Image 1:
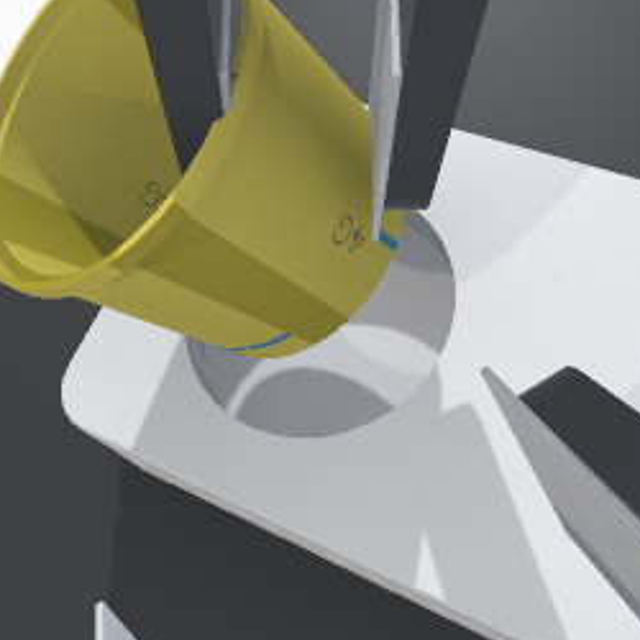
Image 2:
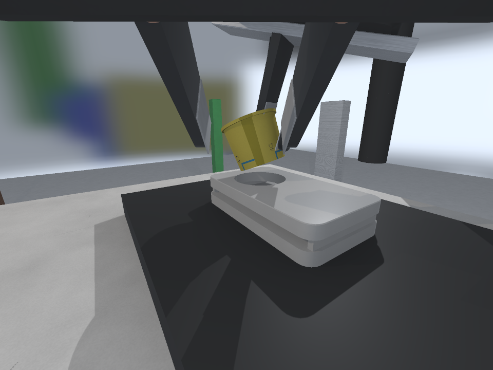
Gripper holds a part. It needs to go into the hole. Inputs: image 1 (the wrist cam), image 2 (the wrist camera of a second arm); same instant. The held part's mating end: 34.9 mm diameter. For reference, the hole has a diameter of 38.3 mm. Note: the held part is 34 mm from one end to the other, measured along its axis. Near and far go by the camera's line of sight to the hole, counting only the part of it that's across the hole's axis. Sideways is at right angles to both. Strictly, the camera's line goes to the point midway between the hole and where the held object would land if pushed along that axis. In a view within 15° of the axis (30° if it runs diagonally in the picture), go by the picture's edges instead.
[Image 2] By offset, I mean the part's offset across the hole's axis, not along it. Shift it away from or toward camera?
Toward
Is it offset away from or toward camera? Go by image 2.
Away
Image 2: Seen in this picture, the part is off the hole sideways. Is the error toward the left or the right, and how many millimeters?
Toward the right, 2.0 mm
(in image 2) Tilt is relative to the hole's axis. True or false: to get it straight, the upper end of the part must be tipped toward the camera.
True
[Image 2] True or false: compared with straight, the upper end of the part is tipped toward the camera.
False
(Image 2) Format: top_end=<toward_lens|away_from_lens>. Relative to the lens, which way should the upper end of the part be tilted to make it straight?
top_end=toward_lens
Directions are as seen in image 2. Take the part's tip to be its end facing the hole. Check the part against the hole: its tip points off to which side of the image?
Right
